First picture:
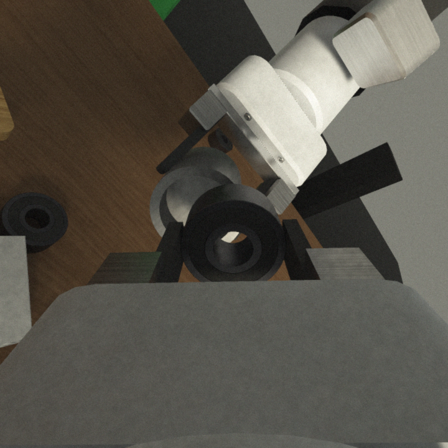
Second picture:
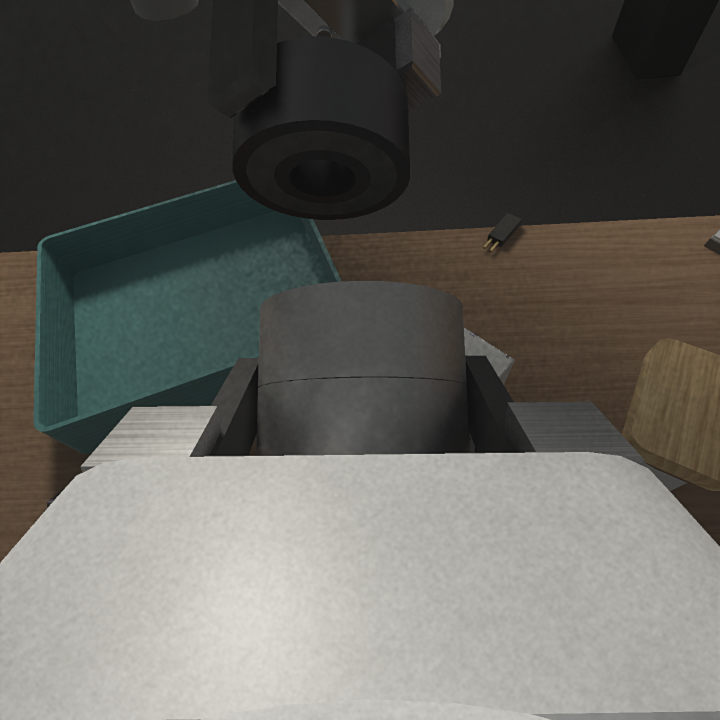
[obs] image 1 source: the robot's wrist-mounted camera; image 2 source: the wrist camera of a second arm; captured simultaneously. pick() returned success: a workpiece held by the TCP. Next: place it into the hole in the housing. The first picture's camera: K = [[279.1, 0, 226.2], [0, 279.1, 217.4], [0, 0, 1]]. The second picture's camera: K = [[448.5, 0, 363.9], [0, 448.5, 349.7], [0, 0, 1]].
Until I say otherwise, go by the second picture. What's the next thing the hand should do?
Shift the workpiece 10 mm right and 18 mm farther from the camera. Then guide it straight in.
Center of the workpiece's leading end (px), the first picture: (232,227)
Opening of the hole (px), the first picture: (197,212)
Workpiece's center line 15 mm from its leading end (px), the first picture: (233,244)
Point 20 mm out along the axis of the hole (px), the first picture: (193,229)
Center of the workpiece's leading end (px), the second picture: (322,179)
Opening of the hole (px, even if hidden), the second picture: (361,313)
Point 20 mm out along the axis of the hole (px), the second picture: (360,243)
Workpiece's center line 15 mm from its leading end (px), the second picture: (323,123)
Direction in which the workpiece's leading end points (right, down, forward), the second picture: [0.01, 0.98, -0.18]
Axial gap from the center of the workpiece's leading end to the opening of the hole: 28 mm
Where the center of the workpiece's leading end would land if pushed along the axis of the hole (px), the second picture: (322,293)
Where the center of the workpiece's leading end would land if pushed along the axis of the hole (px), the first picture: (232,204)
